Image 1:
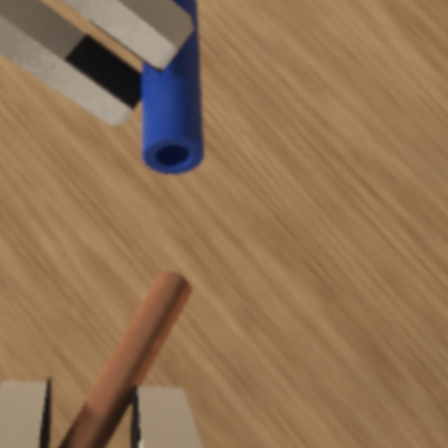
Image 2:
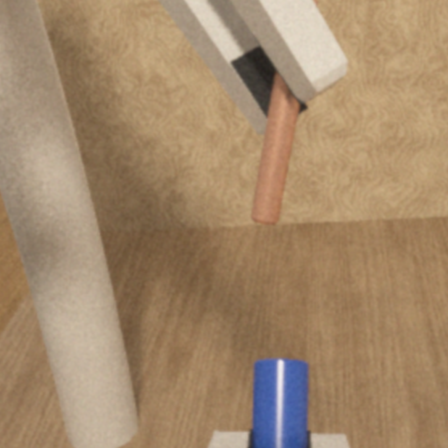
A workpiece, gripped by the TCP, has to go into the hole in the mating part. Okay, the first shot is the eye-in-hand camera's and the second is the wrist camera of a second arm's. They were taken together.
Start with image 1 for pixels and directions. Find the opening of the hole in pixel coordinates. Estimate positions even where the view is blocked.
(173, 157)
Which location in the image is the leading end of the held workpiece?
(177, 280)
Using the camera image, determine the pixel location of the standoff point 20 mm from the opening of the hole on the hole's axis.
(175, 257)
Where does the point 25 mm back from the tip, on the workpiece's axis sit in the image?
(99, 417)
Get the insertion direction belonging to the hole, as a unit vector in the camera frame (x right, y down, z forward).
[0.05, -0.80, 0.60]
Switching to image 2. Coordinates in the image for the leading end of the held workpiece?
(263, 222)
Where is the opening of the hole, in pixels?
(281, 361)
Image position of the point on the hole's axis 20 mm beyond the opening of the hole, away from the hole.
(283, 260)
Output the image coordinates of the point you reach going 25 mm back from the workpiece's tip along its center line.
(286, 93)
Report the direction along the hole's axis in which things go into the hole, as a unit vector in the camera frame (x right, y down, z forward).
[-0.02, 0.98, -0.20]
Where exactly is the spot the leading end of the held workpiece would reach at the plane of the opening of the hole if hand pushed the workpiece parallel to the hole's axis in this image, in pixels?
(260, 360)
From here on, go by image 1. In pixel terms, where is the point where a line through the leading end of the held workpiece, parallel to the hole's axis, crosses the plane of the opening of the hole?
(174, 140)
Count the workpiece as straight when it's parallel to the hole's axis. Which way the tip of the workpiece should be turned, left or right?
It should be turned to the left.
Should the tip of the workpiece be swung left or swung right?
It should be swung left.
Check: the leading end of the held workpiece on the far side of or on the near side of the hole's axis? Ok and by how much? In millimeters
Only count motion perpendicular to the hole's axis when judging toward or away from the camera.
Near side, 4 mm
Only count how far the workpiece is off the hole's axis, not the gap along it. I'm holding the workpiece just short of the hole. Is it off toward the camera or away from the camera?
It's off toward the camera.
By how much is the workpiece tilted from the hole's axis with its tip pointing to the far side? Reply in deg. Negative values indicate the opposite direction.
4
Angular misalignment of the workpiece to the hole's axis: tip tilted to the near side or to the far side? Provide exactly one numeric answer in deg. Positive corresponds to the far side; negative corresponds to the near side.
4
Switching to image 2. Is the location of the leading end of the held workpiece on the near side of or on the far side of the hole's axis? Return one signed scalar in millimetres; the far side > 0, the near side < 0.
-2
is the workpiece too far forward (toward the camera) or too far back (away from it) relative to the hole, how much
too far forward, 2 mm
